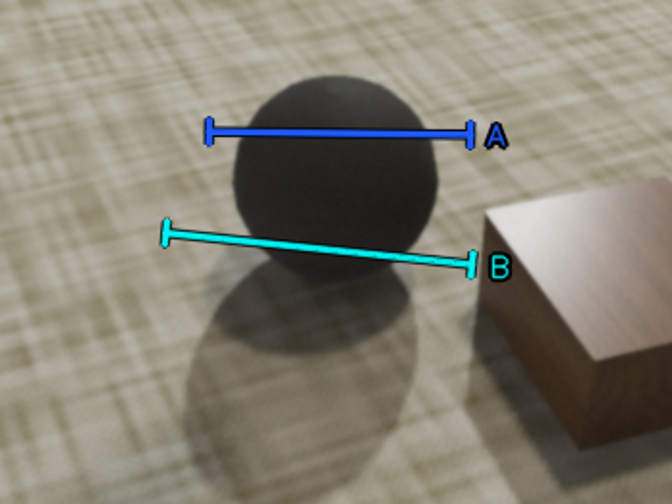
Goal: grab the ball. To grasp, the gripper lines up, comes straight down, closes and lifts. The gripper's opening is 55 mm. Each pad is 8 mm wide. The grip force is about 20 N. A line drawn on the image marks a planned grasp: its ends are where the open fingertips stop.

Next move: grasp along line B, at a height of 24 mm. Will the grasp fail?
Yes
